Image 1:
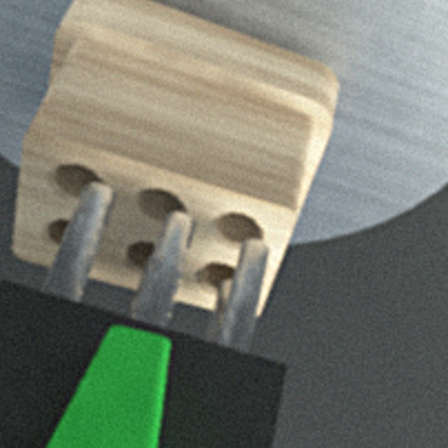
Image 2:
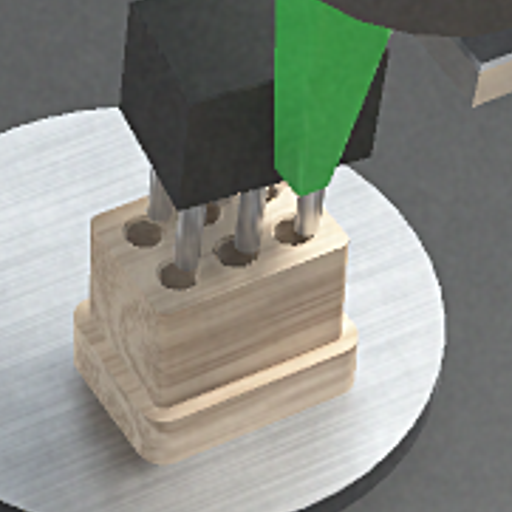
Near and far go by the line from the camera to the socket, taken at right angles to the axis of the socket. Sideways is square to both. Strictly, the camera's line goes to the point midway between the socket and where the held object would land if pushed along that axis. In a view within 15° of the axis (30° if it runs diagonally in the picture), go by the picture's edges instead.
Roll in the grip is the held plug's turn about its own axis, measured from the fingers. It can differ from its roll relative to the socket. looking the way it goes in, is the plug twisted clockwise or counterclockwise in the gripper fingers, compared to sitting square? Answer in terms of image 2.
clockwise
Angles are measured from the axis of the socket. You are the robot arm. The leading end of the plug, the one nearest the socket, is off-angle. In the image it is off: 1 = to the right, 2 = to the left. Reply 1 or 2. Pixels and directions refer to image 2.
2
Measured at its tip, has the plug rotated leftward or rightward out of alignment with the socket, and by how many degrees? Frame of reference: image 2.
Leftward, 3.2°
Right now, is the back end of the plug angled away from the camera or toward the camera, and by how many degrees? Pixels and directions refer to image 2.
Toward the camera, 4.6 degrees
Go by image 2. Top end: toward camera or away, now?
toward
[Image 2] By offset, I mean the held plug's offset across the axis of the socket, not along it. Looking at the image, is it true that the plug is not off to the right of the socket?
No
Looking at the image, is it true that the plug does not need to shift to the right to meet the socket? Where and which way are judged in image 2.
Yes
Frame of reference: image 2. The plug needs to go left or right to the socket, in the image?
Left
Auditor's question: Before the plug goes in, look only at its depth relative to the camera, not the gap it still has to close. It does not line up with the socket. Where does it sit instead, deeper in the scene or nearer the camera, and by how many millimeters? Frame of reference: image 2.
Deeper in the scene, 1.2 mm
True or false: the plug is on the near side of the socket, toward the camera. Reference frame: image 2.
False
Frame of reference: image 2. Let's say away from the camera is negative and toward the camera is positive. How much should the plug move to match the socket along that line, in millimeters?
+1.2 mm
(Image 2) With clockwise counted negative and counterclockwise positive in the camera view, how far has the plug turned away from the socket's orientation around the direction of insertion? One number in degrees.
-5.7°
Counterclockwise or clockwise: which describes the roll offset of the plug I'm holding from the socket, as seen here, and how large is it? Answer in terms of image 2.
Clockwise, 5.7°.
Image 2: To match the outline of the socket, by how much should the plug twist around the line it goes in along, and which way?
Anticlockwise, 5.7°.
